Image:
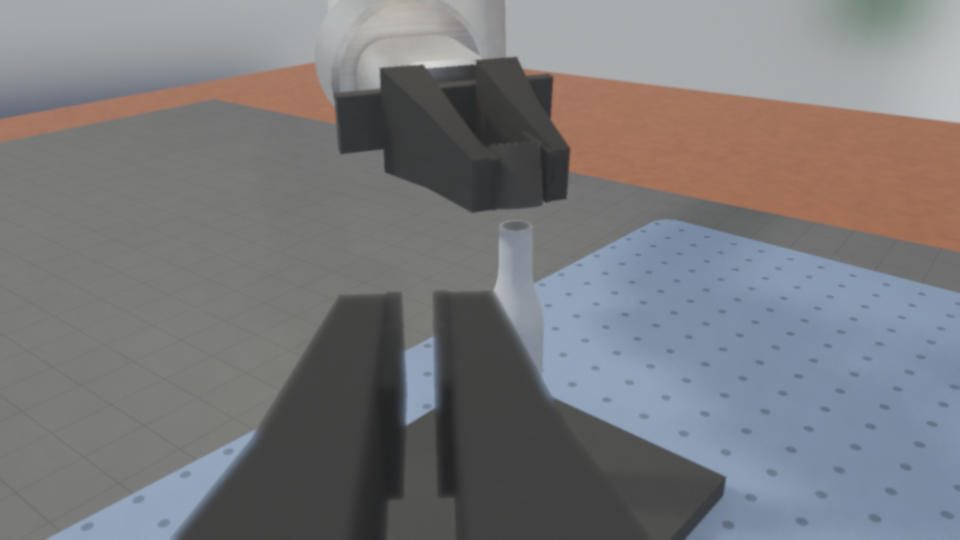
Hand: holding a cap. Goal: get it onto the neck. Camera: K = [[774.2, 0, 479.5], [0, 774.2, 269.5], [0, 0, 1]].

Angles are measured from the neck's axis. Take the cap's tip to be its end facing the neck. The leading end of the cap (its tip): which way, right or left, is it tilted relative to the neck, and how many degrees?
Right, 4°

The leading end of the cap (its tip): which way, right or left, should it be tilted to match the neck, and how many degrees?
Left, 4°

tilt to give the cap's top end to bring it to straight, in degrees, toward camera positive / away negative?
+15°
